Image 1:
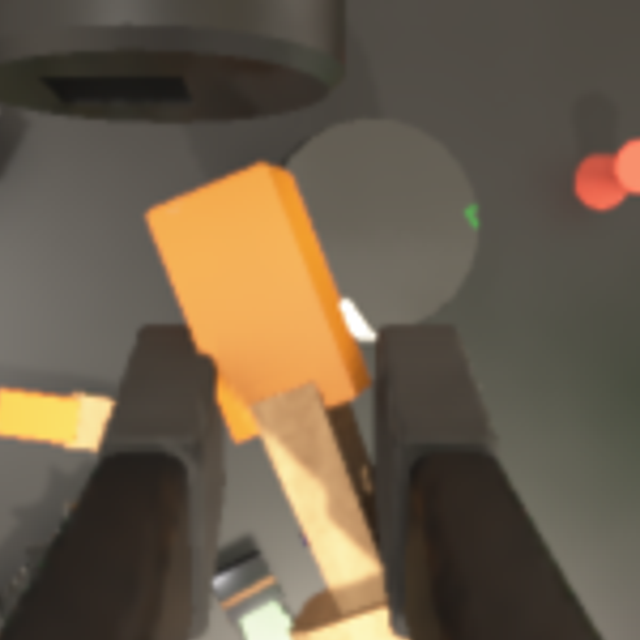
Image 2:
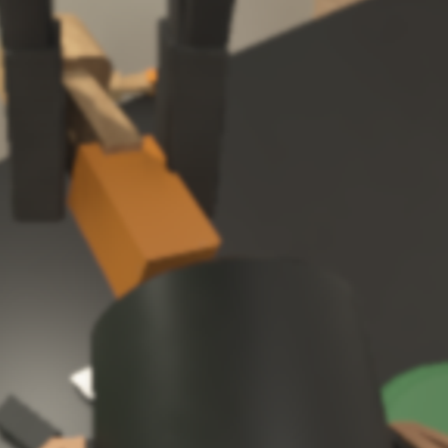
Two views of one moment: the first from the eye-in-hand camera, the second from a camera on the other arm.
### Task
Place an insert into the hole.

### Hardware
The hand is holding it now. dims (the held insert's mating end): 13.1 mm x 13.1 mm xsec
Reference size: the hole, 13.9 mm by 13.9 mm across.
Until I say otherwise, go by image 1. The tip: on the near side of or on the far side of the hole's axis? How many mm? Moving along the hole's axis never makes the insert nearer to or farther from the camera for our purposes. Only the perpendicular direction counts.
0.5 mm to the far side
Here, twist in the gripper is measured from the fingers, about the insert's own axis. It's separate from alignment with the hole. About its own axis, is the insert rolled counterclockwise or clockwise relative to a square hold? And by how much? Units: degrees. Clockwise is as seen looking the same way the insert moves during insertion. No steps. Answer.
11° counterclockwise
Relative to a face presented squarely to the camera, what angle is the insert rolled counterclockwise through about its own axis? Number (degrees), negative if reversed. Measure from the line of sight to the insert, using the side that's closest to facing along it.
12
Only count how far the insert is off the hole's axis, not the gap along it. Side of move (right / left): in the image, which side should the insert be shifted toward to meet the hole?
Left
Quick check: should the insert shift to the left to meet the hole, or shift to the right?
It should shift to the left.
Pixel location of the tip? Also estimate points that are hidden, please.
(219, 190)
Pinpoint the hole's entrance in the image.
(120, 91)
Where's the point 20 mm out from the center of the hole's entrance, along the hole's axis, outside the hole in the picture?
(121, 288)
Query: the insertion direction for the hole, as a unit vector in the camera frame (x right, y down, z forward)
[0.00, -1.00, -0.03]
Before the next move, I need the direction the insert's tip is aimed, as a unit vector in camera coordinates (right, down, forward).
[-0.36, -0.93, -0.03]
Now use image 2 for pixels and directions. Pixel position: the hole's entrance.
(248, 327)
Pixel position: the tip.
(173, 278)
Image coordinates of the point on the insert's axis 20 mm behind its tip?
(119, 187)
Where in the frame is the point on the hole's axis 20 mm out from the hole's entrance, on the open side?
(230, 219)
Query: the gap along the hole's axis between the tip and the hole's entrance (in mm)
9.8
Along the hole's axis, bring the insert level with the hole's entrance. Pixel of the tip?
(179, 334)
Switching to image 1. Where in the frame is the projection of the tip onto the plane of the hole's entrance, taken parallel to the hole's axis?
(219, 94)
